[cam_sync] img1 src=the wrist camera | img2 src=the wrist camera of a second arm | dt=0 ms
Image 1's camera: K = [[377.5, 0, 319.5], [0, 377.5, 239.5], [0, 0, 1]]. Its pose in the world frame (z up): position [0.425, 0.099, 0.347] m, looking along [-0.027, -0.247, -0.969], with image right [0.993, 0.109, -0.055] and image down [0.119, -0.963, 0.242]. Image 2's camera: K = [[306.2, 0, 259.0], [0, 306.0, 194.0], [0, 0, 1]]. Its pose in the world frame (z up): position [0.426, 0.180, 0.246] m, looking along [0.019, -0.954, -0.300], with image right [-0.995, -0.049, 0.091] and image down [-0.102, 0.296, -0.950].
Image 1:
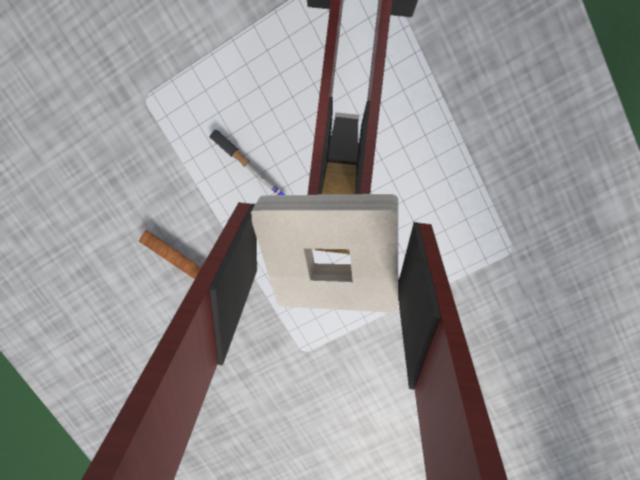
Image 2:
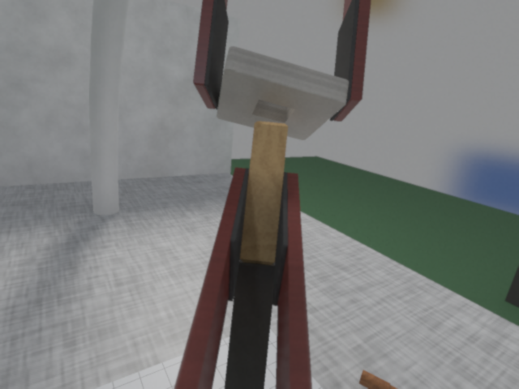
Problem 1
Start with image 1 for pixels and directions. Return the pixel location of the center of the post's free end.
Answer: (333,239)
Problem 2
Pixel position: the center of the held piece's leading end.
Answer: (332,248)
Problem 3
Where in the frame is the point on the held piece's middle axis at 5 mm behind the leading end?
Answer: (330,259)
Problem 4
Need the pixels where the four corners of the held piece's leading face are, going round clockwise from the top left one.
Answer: (257,194), (398,193), (398,294), (283,289)
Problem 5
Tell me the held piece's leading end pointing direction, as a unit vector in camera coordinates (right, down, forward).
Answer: [0.18, -0.64, 0.74]
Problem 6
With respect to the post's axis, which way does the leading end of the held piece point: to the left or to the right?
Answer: Right
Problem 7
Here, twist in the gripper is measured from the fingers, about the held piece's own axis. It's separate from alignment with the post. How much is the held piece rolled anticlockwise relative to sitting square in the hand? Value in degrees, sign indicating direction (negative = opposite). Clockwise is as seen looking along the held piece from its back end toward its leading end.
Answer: +11
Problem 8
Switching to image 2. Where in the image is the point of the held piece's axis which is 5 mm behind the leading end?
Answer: (275,98)
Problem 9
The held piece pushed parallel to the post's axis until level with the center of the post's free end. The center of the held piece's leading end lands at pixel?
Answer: (271,125)
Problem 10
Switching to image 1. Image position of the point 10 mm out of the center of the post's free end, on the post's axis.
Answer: (331,259)
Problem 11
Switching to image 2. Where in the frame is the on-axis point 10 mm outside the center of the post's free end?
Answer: (274,97)
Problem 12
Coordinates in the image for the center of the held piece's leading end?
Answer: (272,112)
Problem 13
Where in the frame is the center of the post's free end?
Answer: (271,125)
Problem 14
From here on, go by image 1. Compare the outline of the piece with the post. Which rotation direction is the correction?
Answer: Clockwise
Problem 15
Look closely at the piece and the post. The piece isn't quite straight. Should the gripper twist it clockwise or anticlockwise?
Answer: clockwise
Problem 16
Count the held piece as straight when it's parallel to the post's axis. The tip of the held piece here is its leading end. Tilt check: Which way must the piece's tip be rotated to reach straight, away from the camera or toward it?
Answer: The tip must be rotated 7° away from the camera.
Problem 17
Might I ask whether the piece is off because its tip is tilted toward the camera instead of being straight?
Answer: Yes
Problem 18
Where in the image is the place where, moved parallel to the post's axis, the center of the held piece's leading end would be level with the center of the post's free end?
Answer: (333,239)
